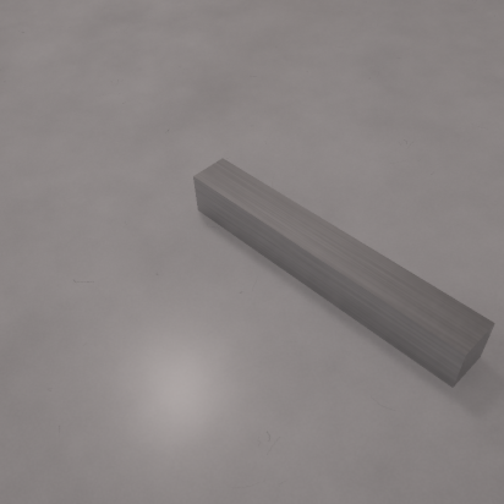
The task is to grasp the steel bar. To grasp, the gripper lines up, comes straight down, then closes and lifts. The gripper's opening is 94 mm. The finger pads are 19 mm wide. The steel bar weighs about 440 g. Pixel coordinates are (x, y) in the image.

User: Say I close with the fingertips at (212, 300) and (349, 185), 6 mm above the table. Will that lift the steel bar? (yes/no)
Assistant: yes
